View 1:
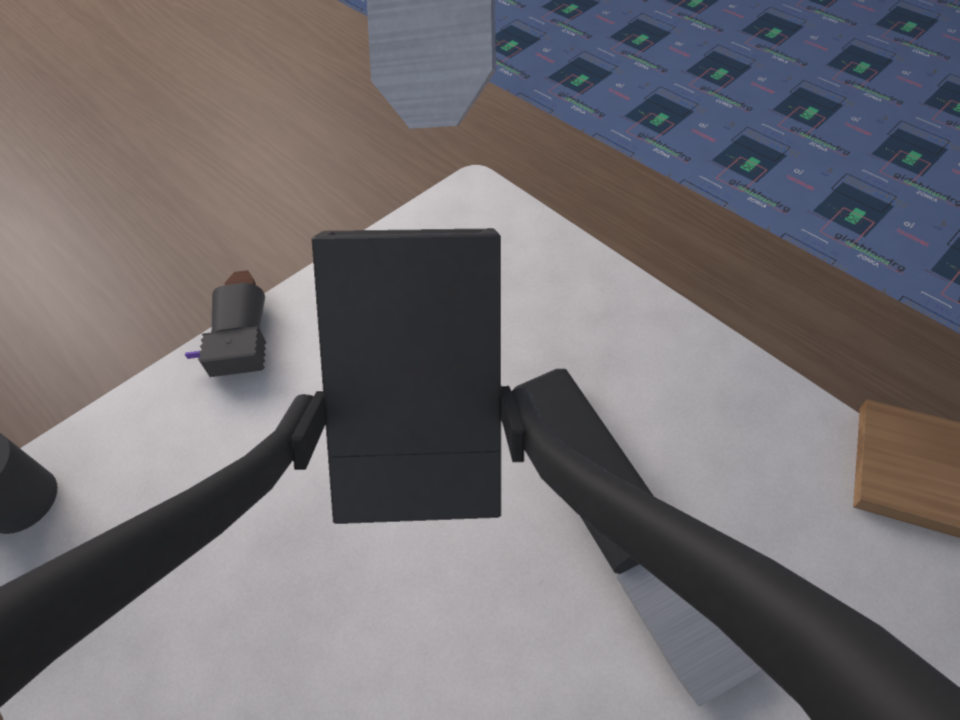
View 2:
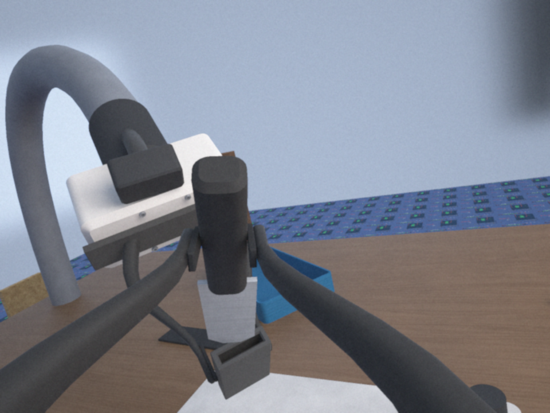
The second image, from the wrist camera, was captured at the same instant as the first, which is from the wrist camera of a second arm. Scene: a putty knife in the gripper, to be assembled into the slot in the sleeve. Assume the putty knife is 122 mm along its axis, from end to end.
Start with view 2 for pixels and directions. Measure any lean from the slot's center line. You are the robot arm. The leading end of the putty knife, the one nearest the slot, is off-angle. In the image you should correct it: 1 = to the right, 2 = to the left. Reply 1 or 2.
1
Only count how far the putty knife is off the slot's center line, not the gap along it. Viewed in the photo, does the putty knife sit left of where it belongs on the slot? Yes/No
Yes
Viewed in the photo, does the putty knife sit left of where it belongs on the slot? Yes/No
Yes
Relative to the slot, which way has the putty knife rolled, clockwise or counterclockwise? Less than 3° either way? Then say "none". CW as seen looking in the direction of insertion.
clockwise
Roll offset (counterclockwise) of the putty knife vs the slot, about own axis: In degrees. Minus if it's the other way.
-24
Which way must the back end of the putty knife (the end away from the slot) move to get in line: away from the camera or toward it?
Away from the camera
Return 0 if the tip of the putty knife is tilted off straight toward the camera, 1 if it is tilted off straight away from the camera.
1
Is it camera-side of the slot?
Yes.
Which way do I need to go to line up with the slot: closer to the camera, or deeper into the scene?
Deeper into the scene.
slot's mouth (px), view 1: (408, 232)
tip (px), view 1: (433, 127)
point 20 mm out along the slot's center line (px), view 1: (403, 108)
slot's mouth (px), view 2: (241, 347)
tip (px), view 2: (231, 341)
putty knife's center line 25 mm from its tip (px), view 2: (230, 321)
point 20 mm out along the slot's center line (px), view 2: (239, 331)
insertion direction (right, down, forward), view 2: [-0.03, 0.65, 0.76]
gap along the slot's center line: 17.1 mm
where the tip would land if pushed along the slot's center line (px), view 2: (233, 354)
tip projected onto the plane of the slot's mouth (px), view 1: (436, 230)
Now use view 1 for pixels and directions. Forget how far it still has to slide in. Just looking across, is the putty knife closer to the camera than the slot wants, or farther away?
farther away
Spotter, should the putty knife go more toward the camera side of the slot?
Yes
